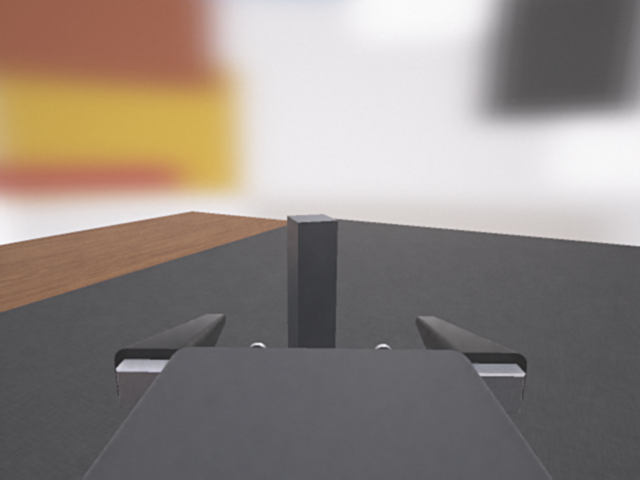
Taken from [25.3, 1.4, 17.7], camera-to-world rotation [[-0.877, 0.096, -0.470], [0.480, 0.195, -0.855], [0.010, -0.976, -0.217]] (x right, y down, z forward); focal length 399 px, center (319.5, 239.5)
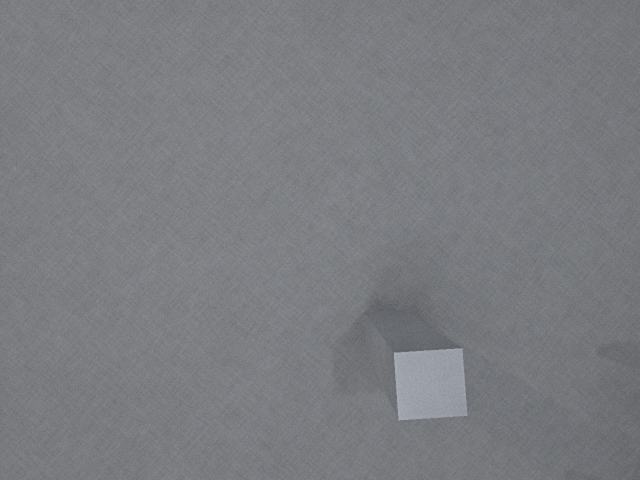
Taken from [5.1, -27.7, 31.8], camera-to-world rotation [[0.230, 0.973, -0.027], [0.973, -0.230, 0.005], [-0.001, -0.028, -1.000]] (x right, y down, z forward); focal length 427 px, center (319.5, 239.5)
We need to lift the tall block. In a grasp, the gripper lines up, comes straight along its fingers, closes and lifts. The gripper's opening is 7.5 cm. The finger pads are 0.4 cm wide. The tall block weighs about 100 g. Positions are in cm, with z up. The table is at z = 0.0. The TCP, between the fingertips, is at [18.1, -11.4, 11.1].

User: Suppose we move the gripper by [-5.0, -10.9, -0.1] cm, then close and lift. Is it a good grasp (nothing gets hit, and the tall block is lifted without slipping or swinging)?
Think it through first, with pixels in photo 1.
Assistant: Open fingertips: [253, 248] and [362, 249]
Their height above the table: 11.0 cm
Way in: clear.
Between the pads: nothing. They close 0.4 cm short of it.
Answer: No.
